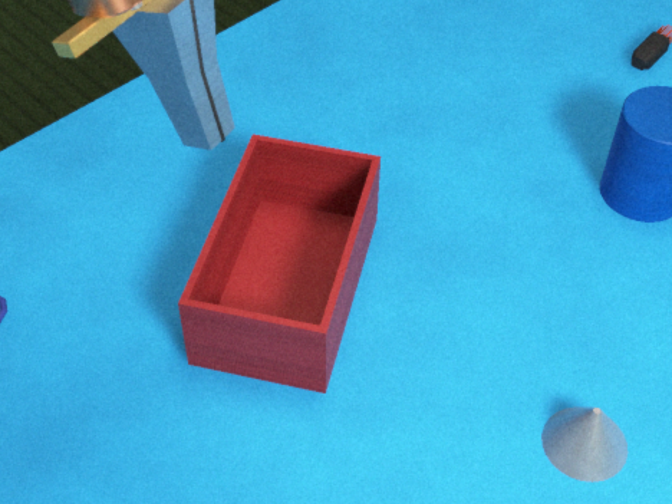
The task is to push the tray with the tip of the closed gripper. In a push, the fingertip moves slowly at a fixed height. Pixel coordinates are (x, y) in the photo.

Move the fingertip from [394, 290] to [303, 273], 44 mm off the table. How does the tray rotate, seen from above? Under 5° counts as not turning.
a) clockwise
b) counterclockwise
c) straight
a
